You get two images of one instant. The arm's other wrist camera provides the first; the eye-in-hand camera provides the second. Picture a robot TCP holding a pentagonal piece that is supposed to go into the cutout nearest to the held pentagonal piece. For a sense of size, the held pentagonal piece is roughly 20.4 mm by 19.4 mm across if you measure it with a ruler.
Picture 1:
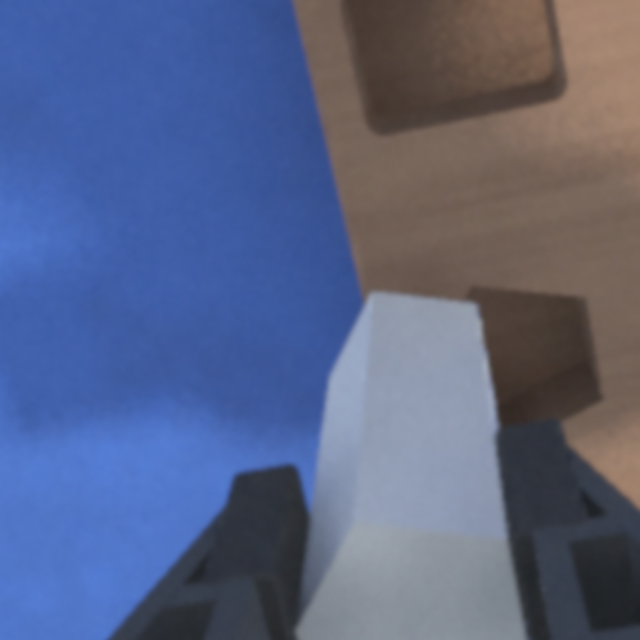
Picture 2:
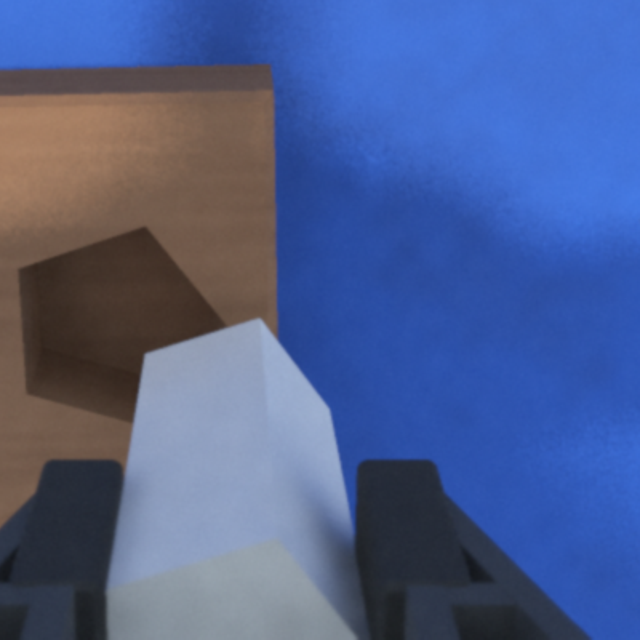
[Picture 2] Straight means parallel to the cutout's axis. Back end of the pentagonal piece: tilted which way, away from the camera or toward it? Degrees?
Toward the camera, 2°
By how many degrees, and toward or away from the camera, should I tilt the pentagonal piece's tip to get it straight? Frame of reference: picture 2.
2 degrees, toward the camera.
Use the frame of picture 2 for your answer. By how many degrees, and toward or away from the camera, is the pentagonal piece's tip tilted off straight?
2 degrees, away from the camera.
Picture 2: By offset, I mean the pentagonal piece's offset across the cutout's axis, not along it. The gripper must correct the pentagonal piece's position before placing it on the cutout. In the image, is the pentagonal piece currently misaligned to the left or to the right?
To the right
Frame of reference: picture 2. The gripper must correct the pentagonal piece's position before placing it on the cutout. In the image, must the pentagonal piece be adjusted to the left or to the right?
To the left
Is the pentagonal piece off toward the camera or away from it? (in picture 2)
away
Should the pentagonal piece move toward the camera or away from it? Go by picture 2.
toward
